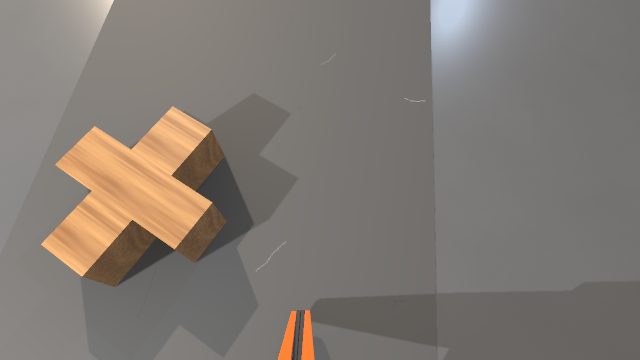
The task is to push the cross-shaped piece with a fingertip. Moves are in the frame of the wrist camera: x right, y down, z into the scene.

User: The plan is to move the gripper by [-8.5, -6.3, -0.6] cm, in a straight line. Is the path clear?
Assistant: No.

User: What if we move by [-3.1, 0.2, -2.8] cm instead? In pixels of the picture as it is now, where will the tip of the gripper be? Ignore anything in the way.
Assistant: [218, 347]
